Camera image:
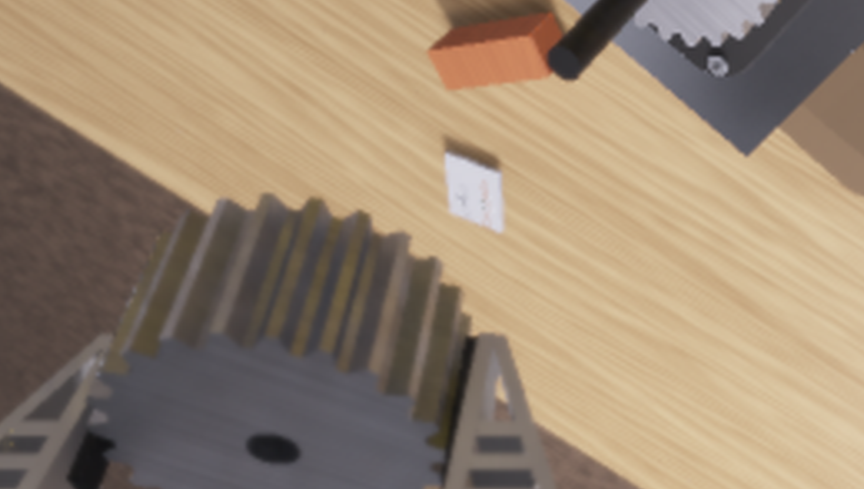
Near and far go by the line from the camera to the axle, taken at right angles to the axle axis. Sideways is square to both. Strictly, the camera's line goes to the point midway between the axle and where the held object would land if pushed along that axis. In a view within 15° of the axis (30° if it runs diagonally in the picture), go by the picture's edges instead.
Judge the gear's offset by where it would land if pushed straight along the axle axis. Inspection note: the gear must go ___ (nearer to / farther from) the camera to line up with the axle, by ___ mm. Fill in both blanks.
Nearer to, 9.6 mm
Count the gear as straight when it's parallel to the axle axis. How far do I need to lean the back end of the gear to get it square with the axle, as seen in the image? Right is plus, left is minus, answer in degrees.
-19.3°
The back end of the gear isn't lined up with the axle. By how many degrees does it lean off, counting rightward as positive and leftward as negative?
+19.3°
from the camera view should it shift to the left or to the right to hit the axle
to the right
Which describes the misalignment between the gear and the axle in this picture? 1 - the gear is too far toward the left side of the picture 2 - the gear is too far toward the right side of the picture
1
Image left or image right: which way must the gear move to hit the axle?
Image right
